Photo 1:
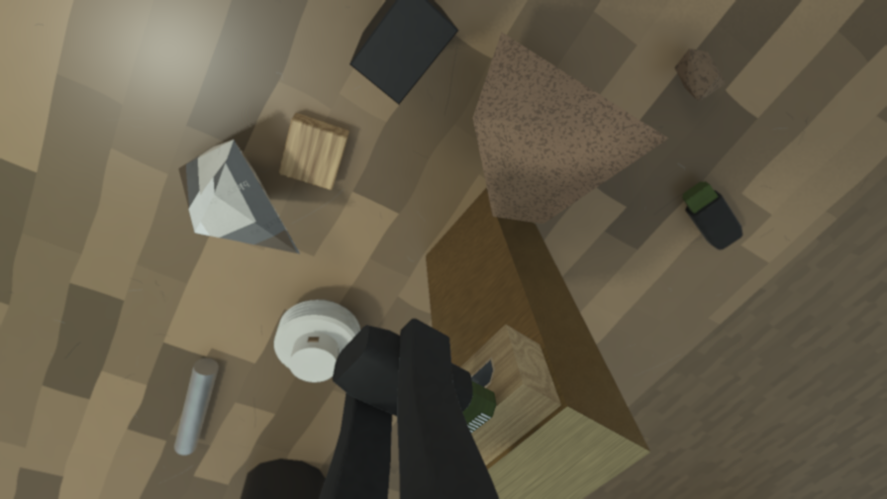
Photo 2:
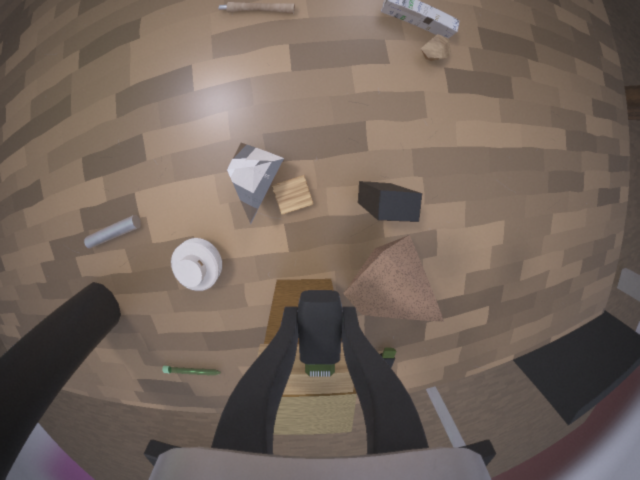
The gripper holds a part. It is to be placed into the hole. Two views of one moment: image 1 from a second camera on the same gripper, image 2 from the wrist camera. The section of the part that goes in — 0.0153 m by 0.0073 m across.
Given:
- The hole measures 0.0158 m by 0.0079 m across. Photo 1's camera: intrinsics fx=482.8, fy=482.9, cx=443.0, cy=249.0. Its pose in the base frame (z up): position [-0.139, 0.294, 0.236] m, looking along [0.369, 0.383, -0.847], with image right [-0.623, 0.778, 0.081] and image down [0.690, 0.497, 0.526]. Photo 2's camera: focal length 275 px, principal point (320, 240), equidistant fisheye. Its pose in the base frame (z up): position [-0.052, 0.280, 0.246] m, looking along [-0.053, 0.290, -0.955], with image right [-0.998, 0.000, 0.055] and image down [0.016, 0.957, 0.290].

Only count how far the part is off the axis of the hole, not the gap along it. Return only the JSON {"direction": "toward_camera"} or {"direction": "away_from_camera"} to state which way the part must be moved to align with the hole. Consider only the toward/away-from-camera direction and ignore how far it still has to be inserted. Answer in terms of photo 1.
{"direction": "away_from_camera"}
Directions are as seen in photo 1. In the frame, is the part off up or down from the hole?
down
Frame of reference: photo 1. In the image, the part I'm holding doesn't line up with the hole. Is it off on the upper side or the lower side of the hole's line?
lower
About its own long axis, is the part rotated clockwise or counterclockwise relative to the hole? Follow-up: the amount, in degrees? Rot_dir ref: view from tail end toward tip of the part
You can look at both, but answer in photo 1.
3 degrees clockwise
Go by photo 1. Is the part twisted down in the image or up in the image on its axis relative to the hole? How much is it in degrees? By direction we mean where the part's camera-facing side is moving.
3 degrees down
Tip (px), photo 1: (479, 416)
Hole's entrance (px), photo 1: (476, 383)
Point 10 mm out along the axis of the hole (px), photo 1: (453, 370)
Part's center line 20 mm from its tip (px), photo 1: (427, 390)
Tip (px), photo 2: (320, 372)
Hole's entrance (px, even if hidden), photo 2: (320, 356)
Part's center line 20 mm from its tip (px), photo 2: (320, 342)
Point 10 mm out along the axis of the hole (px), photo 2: (320, 343)
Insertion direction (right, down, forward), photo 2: [0.00, 0.96, 0.29]
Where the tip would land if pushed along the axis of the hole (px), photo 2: (320, 372)
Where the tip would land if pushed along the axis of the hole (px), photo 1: (480, 416)
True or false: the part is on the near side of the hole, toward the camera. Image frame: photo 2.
True
